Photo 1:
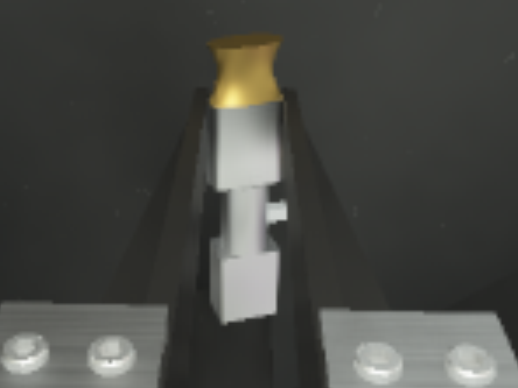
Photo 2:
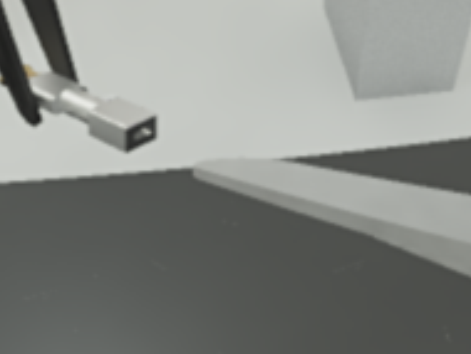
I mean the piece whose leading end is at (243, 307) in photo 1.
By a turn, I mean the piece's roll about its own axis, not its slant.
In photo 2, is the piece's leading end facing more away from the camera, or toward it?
Toward

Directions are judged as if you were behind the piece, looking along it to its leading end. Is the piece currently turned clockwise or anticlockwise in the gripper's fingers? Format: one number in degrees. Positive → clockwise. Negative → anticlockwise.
-18.4

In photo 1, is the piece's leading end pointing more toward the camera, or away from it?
Away
